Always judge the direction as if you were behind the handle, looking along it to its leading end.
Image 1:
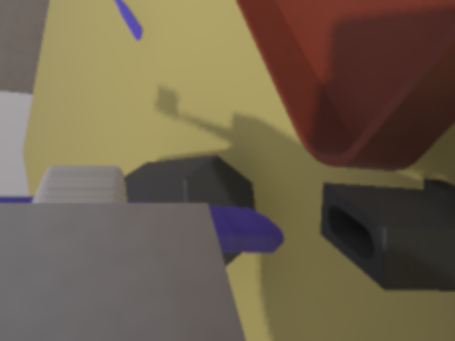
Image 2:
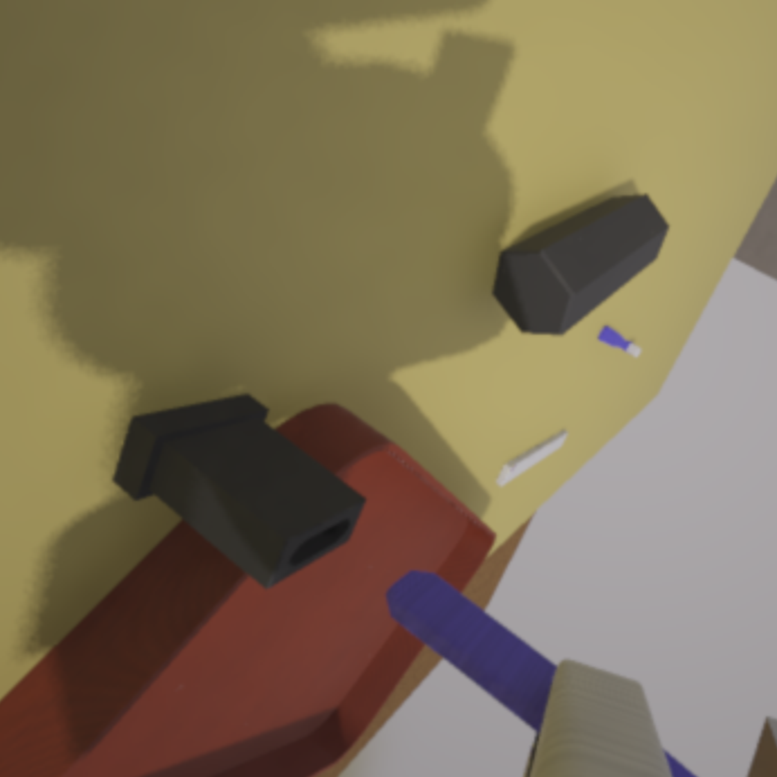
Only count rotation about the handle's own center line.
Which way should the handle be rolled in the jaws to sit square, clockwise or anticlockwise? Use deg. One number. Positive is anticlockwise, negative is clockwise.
-10
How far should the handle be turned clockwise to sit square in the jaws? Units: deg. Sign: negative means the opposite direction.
10
